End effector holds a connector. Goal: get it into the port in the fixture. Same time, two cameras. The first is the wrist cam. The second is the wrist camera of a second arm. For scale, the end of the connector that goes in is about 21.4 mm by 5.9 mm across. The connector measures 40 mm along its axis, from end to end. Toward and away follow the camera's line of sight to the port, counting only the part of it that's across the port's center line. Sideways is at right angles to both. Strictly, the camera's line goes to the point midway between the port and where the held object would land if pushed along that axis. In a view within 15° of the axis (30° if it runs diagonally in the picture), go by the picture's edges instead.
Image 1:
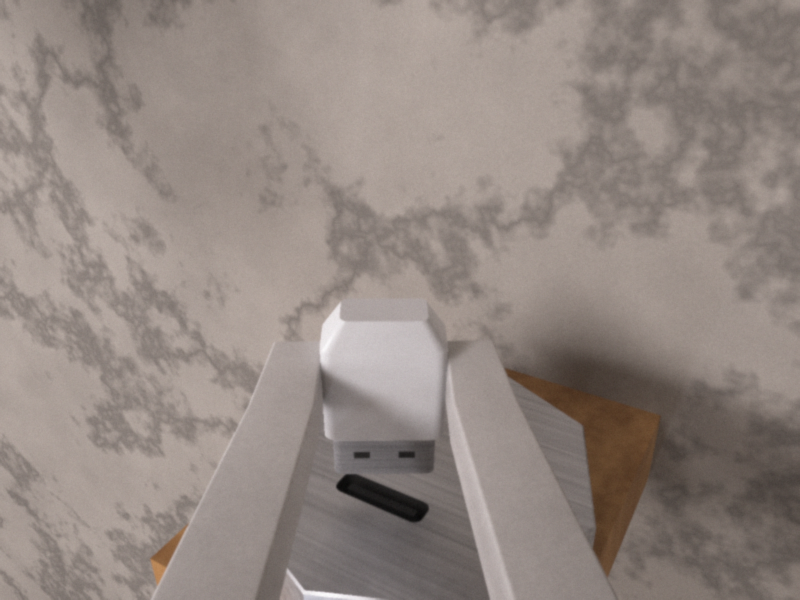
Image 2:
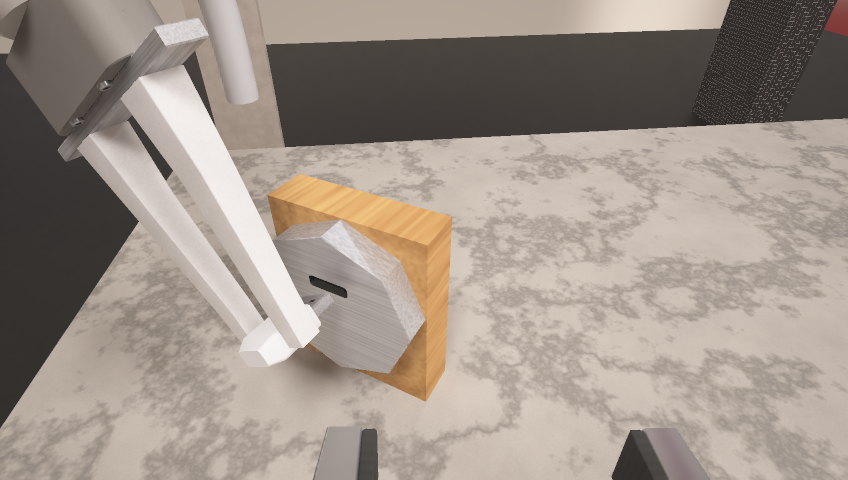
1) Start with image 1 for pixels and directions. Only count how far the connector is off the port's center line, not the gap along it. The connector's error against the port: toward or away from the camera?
Away
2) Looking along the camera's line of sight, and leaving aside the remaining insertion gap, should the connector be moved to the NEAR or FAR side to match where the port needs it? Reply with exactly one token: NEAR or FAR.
NEAR
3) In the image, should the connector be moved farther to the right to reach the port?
No
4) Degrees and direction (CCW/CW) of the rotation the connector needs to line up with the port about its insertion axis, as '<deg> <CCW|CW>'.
31 CW
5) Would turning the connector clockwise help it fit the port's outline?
Yes.
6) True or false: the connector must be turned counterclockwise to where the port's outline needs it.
False
